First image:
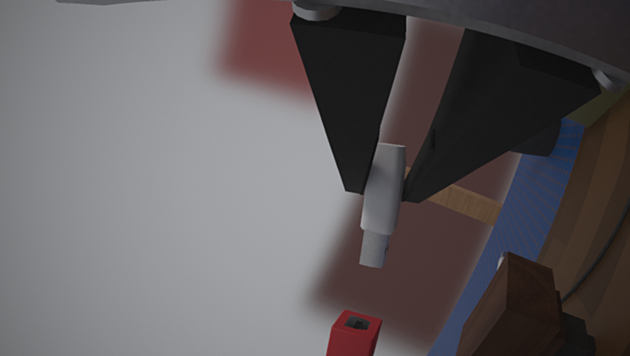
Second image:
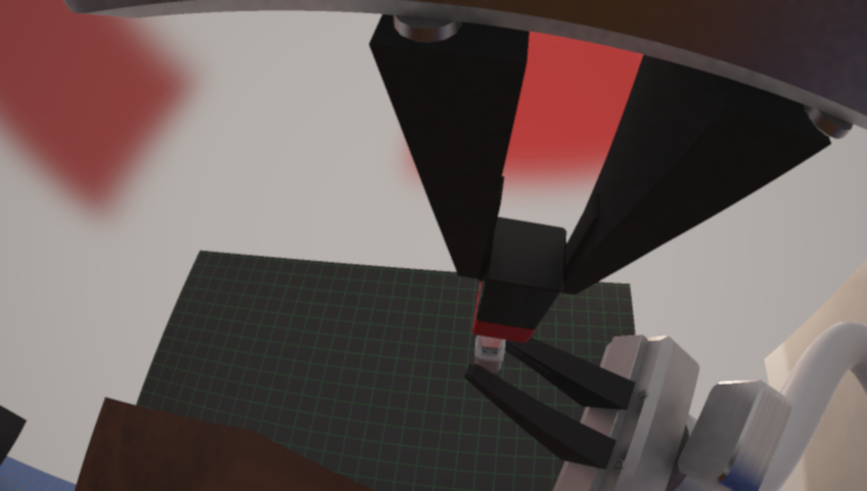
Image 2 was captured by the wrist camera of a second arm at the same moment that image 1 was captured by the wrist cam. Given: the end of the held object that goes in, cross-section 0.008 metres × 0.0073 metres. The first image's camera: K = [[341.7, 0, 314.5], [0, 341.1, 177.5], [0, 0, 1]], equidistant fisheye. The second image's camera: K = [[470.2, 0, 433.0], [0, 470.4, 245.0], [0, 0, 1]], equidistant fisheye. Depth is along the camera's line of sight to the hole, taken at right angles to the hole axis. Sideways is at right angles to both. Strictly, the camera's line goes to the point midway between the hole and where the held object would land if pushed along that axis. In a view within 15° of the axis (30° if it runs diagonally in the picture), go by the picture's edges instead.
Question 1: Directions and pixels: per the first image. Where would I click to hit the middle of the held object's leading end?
(373, 262)

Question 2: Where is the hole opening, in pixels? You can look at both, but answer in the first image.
(358, 323)

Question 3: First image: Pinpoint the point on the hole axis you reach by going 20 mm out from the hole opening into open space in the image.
(369, 271)

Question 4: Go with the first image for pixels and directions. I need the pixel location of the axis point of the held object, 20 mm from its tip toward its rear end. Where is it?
(382, 204)

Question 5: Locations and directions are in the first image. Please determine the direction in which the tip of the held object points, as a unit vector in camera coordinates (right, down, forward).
[-0.10, 0.98, 0.18]

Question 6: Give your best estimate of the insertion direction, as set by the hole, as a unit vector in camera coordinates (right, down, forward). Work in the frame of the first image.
[-0.14, 0.98, 0.11]

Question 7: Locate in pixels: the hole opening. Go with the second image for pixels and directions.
(503, 313)

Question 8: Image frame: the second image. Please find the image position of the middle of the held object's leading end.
(491, 337)

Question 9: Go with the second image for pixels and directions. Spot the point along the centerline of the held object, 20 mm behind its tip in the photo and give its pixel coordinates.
(489, 351)

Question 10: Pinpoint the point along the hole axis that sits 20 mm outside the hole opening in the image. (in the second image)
(494, 333)

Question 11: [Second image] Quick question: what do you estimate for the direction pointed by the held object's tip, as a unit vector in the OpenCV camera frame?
[-0.08, -0.44, -0.89]

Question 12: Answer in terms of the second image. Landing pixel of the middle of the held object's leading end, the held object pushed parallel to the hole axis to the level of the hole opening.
(500, 315)

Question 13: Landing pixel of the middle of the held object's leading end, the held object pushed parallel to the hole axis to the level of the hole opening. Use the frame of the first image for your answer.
(360, 322)

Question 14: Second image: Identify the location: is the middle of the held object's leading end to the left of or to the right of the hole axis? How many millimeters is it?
left, 0.6 mm

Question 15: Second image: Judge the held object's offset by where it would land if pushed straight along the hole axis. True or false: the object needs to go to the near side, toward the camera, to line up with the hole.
False

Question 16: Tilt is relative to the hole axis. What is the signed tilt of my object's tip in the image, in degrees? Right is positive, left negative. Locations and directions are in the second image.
-4°

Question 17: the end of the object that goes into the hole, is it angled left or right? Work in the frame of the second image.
left
